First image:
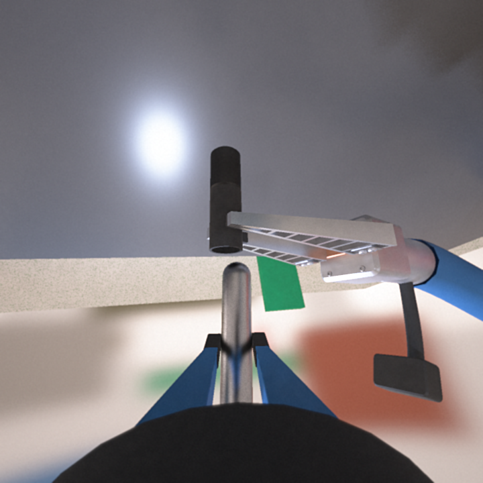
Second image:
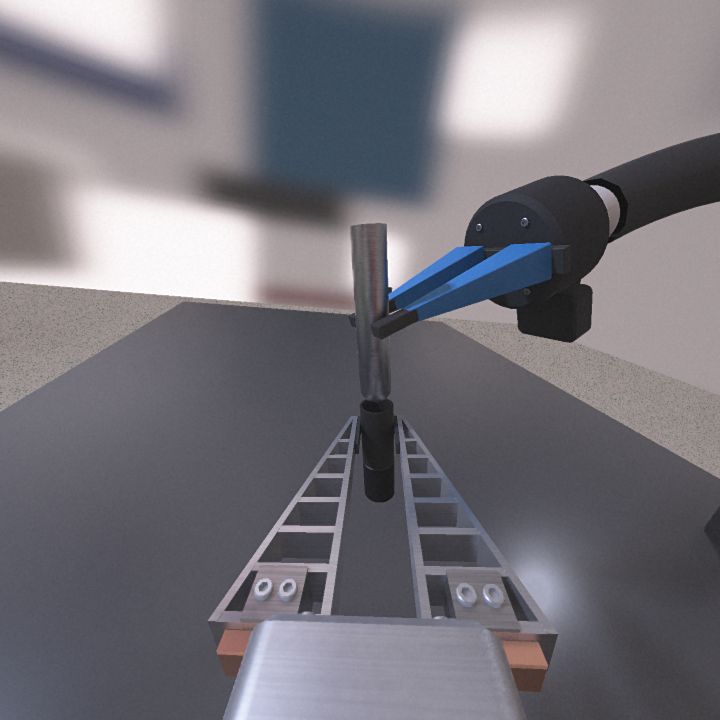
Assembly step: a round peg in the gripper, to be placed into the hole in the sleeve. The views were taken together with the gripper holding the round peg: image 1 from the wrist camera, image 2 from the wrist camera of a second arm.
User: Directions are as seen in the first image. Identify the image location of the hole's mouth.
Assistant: (226, 250)

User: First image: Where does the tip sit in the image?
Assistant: (236, 262)

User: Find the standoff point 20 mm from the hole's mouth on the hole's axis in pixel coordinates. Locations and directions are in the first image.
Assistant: (226, 280)

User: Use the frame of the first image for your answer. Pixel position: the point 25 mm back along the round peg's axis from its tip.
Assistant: (236, 300)

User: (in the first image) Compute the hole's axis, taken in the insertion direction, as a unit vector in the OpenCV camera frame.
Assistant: [-0.02, -0.96, 0.28]

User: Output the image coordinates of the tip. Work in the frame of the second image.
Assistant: (376, 400)

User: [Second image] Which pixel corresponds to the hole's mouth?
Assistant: (376, 404)

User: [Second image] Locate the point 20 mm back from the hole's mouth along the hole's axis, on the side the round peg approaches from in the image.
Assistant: (375, 377)

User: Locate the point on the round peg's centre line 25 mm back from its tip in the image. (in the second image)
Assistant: (374, 363)

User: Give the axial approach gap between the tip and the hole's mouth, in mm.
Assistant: 7.4

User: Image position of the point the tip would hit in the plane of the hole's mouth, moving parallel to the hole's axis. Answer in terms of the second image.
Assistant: (376, 411)

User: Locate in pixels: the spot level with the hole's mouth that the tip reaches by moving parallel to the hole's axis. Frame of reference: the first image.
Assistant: (236, 251)

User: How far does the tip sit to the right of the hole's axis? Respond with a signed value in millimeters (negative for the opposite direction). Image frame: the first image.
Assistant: 7.1

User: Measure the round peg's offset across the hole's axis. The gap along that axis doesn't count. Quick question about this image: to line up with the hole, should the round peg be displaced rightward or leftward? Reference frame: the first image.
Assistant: It should be displaced leftward.

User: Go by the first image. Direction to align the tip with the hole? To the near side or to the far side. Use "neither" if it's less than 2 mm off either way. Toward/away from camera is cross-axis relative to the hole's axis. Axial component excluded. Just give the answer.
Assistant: Near side

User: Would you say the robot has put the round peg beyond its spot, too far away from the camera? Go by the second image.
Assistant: No
